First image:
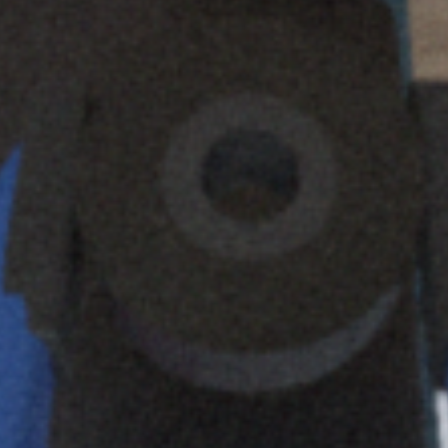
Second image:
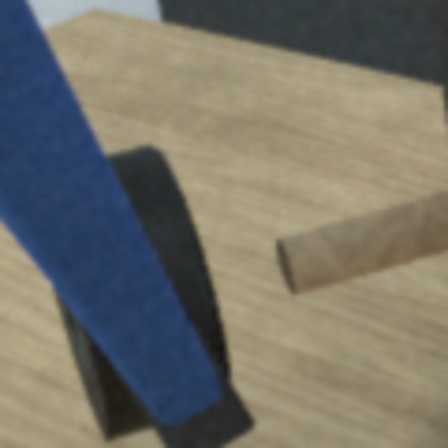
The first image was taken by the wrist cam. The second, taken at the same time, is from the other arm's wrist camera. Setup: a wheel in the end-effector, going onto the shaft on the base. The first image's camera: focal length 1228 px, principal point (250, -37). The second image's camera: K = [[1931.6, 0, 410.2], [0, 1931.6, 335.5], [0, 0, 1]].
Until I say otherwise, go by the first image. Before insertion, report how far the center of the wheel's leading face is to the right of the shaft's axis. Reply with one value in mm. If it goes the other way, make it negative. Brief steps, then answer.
Leading end at (250, 229), shaft at (208, 258)
Gap along the axis ≈ 11.7 mm
Pushed straight on, it lands at (250, 260)
Its miss has a component of 41.5 px to the right
Scale that way ≈ 8.1 px/mm
Offset = 41.5 / 8.1 = 5.1 mm
So: 5.1
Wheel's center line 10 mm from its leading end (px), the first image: (250, 198)
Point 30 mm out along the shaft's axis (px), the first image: (200, 166)
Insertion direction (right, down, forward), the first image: [0.00, 0.52, 0.86]
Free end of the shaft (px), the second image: (285, 267)
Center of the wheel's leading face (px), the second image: (191, 274)
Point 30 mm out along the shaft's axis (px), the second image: (65, 329)
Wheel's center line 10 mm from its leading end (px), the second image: (119, 295)
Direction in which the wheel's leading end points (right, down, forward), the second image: [0.93, -0.28, 0.23]
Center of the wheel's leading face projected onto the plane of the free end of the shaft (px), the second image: (274, 251)
